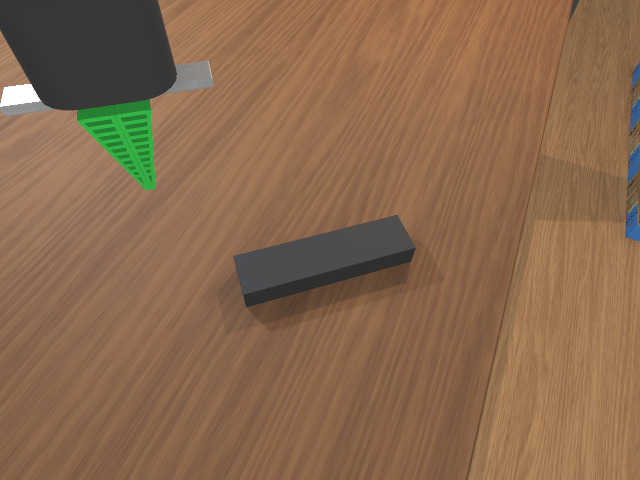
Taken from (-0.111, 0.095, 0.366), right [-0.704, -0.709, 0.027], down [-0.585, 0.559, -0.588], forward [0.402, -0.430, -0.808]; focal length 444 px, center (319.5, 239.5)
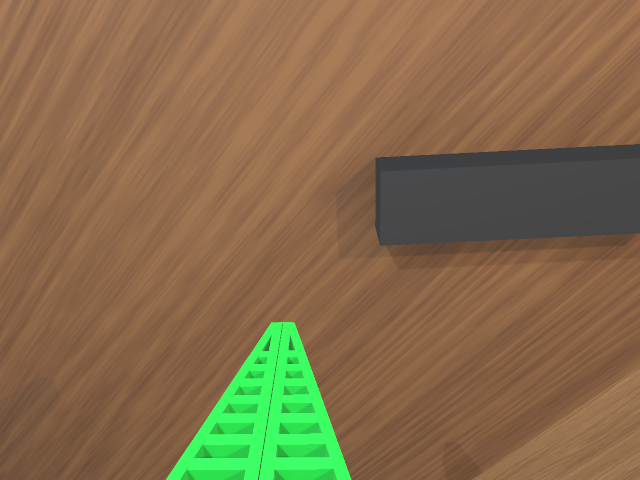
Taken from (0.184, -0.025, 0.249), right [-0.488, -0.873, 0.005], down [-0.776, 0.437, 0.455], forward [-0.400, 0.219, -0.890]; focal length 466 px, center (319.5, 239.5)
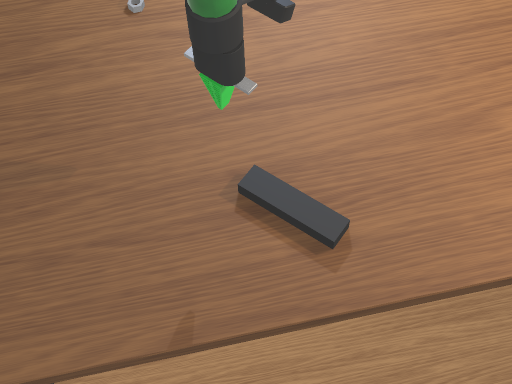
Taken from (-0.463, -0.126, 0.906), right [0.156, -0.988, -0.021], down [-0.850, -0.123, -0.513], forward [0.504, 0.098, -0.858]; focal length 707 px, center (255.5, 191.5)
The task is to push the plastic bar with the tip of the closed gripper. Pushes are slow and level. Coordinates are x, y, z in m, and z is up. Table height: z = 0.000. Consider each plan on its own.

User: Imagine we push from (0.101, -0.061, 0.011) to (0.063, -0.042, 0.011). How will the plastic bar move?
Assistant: It slides, and turns counterclockwise by about 20° (seen from above).

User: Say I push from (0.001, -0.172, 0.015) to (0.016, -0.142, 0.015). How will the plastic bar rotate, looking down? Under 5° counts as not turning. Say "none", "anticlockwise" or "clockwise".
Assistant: none
